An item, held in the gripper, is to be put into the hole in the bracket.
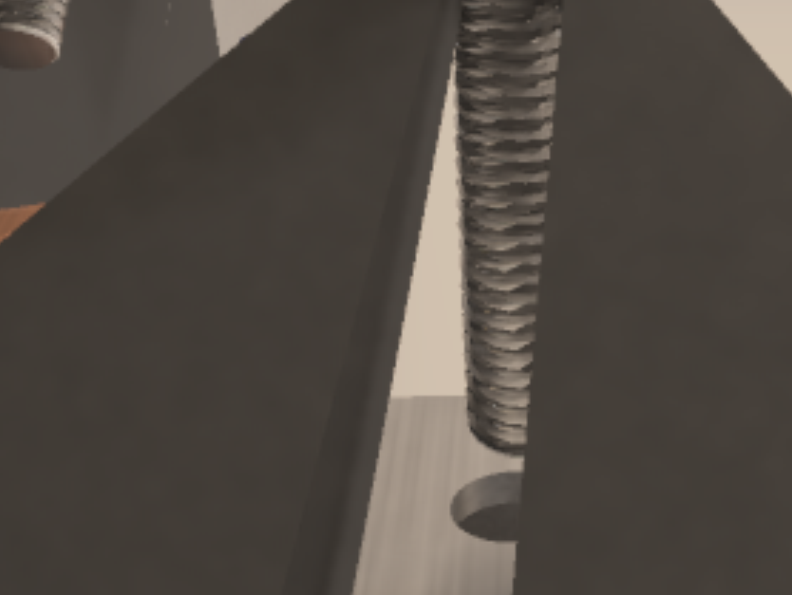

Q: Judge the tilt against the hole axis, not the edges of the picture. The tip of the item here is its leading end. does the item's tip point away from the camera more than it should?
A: yes
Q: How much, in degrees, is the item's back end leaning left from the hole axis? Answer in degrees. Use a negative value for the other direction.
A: 0
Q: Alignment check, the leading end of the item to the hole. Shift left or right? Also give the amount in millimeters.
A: Left, 1 mm
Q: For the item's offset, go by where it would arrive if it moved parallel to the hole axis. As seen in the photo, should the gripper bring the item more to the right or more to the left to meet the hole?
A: It should bring it more to the left.
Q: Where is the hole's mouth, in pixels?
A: (514, 505)
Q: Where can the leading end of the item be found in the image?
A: (528, 420)
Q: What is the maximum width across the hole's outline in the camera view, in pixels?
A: 128 px
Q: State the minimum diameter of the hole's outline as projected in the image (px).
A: 71 px
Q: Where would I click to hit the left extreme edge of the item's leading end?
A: (468, 423)
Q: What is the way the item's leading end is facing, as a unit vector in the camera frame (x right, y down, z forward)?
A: [0.00, 0.90, 0.43]
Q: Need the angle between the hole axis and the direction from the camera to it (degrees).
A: 58°
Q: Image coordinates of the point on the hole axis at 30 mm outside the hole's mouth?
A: (506, 161)
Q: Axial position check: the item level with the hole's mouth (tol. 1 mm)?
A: No
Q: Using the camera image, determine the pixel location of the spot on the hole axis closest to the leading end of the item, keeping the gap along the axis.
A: (512, 421)
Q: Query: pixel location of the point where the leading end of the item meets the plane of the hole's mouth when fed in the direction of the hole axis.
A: (529, 504)
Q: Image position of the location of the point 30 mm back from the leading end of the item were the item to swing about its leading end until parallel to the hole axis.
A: (520, 66)
